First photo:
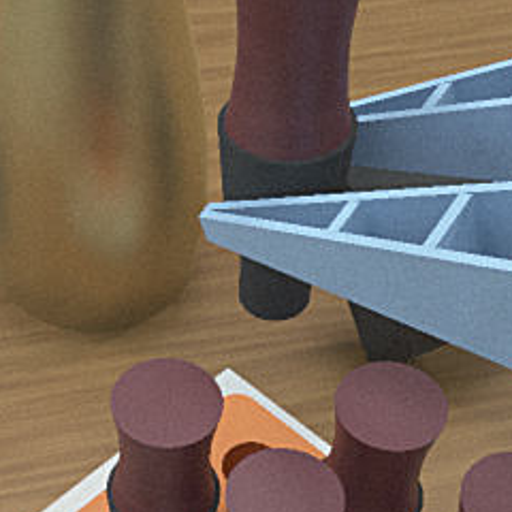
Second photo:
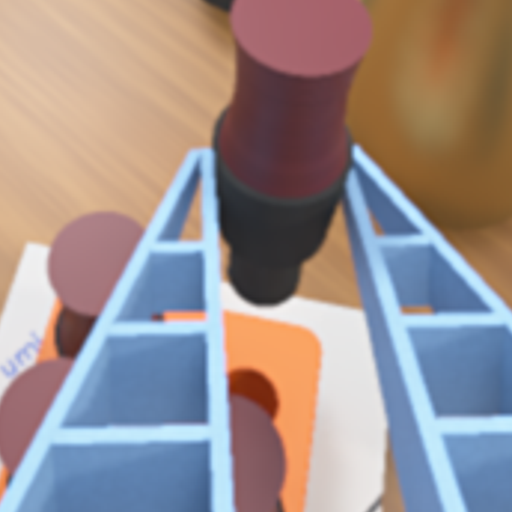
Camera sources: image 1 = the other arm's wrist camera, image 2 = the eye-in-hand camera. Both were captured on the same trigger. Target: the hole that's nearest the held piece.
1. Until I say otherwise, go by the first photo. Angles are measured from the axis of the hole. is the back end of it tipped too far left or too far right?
left
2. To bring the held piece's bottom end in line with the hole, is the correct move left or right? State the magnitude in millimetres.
0.5 mm right
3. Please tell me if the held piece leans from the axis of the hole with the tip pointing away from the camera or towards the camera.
Towards
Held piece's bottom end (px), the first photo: [274, 298]
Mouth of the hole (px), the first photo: [252, 466]
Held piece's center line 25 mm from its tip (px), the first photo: [283, 176]
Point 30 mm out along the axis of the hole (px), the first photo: [266, 371]
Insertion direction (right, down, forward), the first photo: [-0.01, 0.53, 0.85]
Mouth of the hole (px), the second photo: [246, 401]
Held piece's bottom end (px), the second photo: [263, 275]
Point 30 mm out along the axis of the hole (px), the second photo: [250, 330]
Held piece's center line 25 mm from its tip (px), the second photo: [276, 183]
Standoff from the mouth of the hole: 47.1 mm
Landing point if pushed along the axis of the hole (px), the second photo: [254, 394]
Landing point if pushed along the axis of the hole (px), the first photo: [251, 458]
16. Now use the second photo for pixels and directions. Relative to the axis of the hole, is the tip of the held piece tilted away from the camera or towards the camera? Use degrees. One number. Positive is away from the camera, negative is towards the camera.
-5
